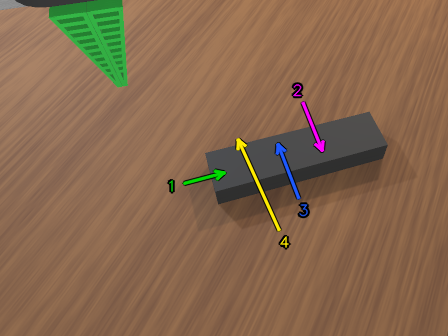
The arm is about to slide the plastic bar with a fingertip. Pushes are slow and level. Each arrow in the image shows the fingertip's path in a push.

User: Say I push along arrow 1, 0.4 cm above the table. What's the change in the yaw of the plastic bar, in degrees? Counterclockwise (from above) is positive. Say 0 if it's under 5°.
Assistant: 0
